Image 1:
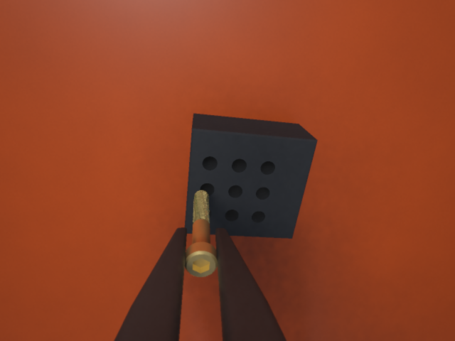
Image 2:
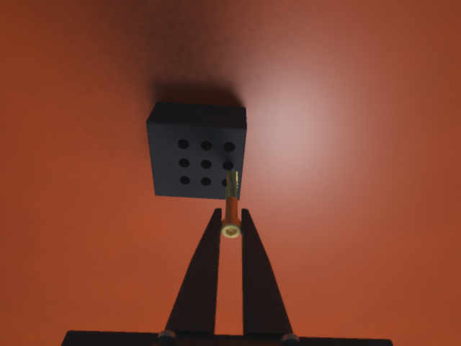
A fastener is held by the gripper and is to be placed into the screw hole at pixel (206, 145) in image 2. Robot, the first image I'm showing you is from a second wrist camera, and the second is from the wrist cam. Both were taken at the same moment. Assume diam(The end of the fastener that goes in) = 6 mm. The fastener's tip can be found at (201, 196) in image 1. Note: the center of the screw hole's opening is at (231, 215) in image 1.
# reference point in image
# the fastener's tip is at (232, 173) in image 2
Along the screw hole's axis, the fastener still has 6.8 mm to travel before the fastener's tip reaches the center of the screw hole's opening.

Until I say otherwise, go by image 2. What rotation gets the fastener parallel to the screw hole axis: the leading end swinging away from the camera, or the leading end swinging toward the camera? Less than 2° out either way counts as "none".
none

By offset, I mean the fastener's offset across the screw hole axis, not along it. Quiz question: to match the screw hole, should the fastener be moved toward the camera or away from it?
Toward it
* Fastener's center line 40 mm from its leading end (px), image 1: (201, 263)
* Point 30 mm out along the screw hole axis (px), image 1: (239, 261)
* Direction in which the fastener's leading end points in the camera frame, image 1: [-0.08, -0.39, 0.92]
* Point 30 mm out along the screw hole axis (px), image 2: (200, 180)
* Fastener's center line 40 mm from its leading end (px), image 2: (231, 230)
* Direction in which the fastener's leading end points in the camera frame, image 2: [0.02, -0.62, 0.79]
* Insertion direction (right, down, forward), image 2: [0.02, -0.60, 0.80]
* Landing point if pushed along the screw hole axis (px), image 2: (232, 166)
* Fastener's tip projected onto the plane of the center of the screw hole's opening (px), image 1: (201, 188)

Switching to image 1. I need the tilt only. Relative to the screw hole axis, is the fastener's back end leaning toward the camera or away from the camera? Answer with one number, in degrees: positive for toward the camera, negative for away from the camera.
1

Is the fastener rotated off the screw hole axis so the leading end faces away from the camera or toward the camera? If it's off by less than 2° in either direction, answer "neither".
neither
